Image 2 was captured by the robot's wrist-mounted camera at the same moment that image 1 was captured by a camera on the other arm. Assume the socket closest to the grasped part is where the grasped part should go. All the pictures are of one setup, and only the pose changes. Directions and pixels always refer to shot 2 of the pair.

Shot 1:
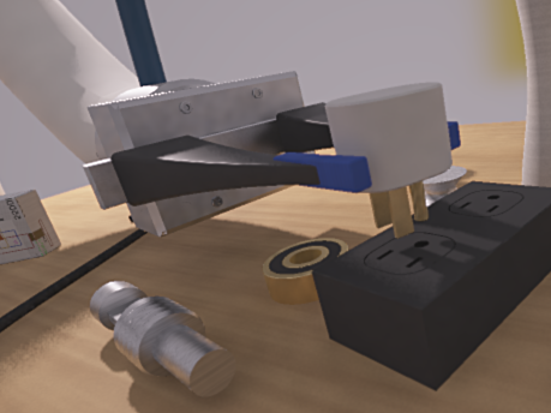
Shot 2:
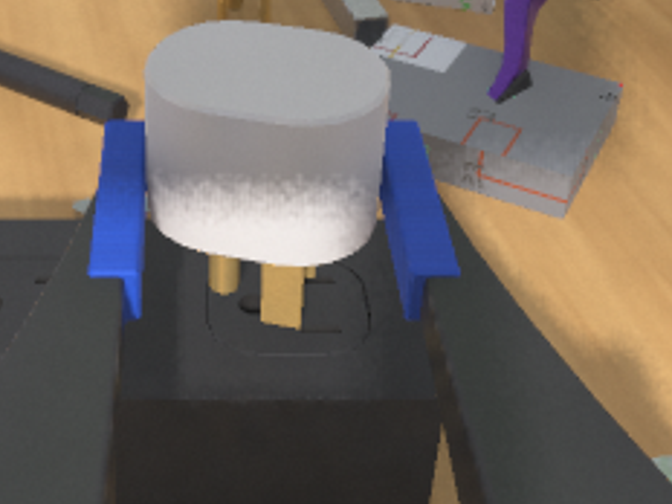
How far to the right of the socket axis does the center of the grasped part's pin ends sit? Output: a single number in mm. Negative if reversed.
-5
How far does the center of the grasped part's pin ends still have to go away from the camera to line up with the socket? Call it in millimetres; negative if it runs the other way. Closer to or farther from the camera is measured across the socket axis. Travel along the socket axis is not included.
5
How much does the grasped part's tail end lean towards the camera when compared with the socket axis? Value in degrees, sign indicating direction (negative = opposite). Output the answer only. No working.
0
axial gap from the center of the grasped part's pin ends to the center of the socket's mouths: 6 mm

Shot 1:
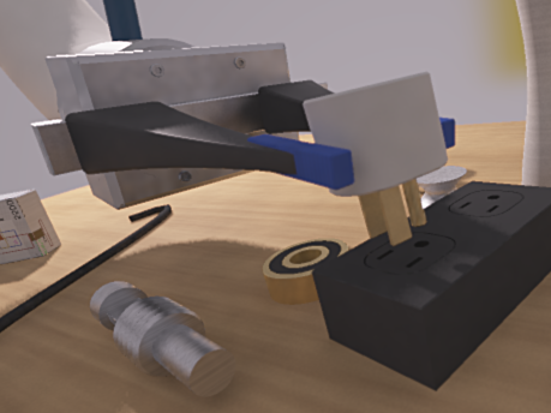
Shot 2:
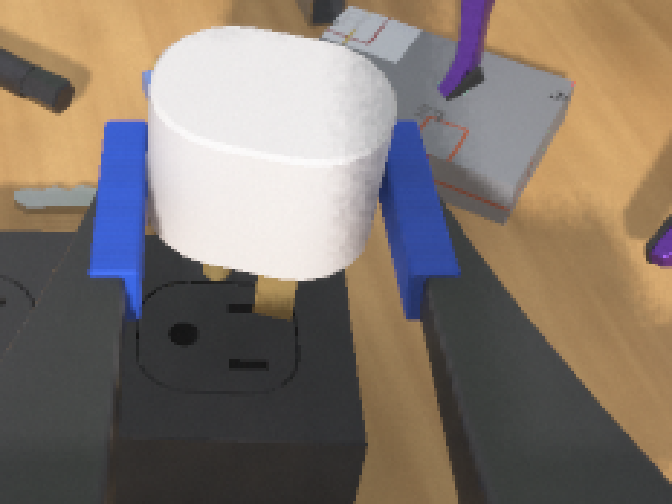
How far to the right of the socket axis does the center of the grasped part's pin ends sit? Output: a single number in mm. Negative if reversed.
5
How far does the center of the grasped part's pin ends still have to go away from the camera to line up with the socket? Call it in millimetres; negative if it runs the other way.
-5
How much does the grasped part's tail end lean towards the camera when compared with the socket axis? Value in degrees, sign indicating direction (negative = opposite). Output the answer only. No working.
5
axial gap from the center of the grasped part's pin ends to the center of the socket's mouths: 10 mm

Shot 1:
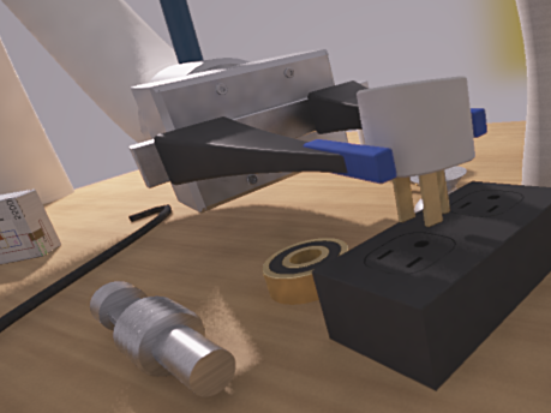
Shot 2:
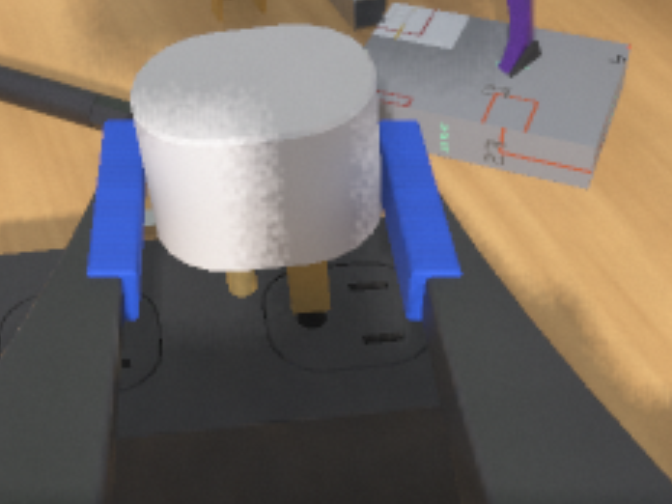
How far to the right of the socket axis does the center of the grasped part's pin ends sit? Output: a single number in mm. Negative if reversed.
-11
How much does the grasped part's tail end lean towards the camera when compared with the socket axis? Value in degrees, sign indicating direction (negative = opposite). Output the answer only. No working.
4
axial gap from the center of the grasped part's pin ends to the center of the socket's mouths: 7 mm
